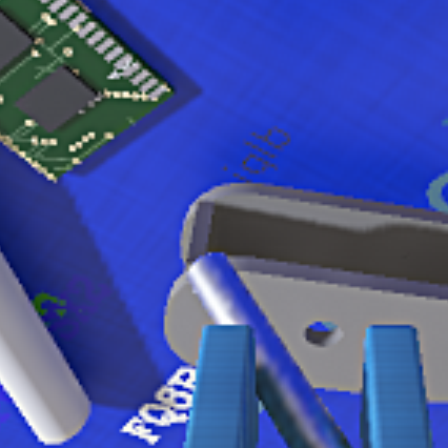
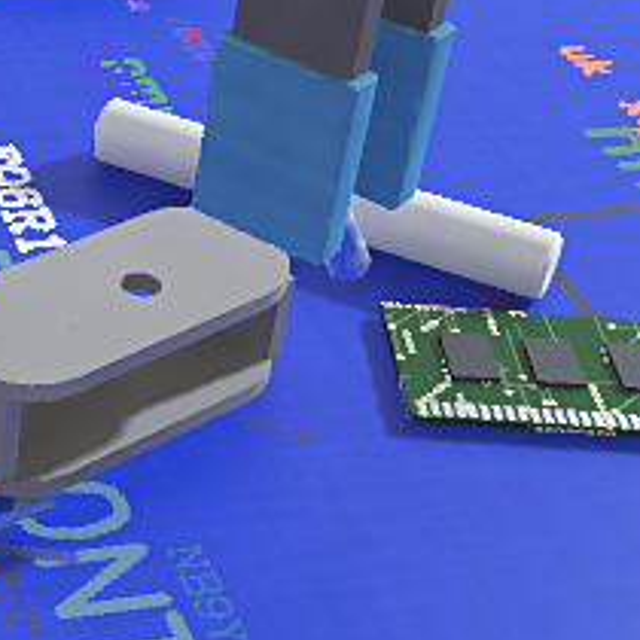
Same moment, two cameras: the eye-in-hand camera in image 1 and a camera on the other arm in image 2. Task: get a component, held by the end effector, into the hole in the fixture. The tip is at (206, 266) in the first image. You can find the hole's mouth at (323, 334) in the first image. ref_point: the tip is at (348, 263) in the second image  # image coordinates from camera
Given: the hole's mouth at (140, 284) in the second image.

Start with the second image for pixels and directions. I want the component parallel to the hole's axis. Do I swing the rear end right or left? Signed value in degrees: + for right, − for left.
20

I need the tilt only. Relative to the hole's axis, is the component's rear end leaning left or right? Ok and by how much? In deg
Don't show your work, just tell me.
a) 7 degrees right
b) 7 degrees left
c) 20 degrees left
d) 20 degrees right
c

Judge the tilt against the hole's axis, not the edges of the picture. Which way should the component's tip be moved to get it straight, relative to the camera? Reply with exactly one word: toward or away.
toward

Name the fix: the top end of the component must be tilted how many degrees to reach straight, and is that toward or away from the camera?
27 degrees away from the camera

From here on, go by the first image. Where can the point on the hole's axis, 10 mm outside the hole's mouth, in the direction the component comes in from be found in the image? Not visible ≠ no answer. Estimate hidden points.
(323, 385)

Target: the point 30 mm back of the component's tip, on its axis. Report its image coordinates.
(315, 441)

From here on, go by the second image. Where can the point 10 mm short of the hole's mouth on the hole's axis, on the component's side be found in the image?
(148, 231)

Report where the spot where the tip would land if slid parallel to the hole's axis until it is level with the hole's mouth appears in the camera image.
(339, 305)

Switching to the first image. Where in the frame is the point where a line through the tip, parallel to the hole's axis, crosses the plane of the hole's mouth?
(212, 229)

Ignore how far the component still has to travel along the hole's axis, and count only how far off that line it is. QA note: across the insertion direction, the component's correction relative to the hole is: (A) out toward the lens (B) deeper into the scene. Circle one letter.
B

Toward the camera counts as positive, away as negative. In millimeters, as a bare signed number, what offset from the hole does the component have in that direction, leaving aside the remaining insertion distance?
24

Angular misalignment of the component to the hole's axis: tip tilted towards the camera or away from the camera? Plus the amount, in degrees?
Towards, 4 degrees

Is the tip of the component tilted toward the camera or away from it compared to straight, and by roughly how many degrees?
Toward the camera, 4°
